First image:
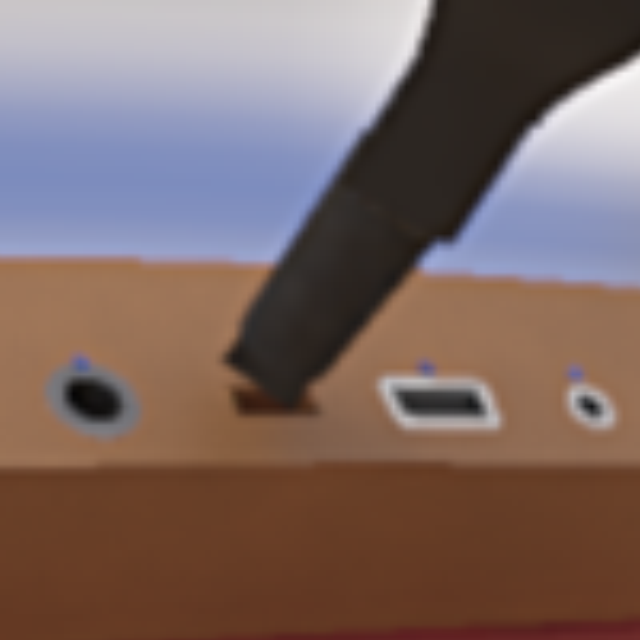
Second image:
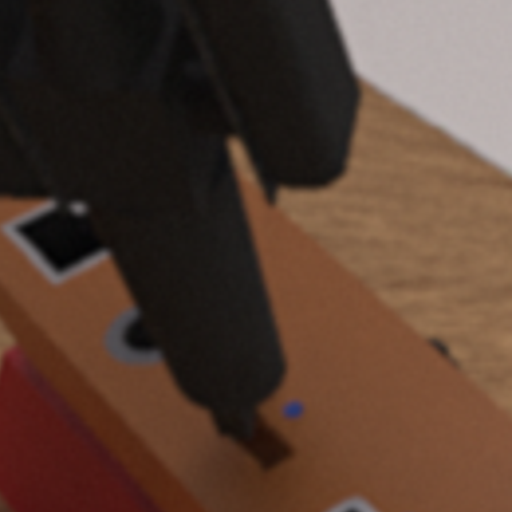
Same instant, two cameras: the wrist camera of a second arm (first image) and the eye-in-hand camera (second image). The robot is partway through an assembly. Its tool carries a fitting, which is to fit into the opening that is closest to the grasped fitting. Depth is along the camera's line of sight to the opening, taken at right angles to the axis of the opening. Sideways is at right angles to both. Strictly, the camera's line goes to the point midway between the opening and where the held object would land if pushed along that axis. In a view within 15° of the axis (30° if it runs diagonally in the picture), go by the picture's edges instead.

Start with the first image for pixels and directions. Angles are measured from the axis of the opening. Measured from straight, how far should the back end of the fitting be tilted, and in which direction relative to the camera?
9°, toward the camera
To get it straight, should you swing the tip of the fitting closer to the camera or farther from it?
farther
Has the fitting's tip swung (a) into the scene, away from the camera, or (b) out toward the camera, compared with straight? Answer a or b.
b
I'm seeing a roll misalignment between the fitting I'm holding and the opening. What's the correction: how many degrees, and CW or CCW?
42° CCW
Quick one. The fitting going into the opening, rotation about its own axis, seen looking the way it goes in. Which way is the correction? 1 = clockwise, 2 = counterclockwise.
2
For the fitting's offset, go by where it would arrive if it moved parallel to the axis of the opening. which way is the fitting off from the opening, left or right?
left
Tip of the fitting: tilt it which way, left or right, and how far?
4° to the right
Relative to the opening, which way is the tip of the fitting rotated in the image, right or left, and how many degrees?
Left, 4 degrees
